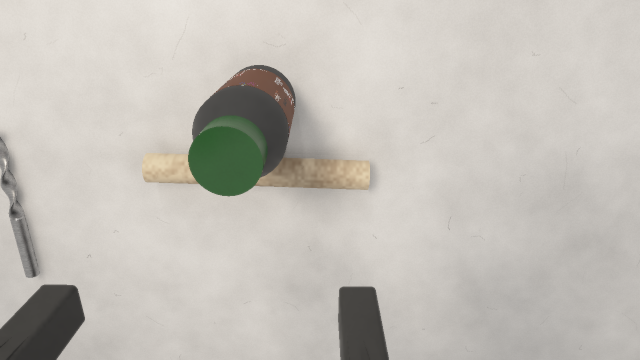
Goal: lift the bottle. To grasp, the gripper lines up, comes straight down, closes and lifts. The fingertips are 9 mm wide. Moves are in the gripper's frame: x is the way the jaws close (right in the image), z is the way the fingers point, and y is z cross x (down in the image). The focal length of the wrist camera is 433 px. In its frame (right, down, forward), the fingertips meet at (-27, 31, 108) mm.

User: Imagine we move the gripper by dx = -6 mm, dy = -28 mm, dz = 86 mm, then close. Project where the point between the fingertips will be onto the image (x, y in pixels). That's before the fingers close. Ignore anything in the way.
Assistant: (238, 109)

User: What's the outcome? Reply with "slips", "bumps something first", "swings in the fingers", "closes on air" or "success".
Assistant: slips

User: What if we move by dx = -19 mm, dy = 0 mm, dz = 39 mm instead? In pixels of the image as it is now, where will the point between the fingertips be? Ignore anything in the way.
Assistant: (179, 227)

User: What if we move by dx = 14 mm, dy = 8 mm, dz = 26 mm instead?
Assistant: (275, 270)
